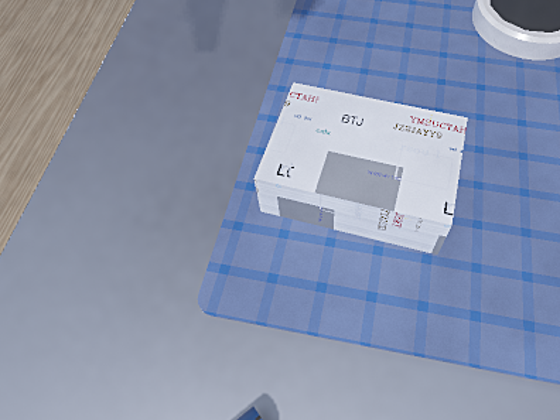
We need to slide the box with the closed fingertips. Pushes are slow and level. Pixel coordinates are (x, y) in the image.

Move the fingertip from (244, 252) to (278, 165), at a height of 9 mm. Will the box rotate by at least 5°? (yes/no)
yes
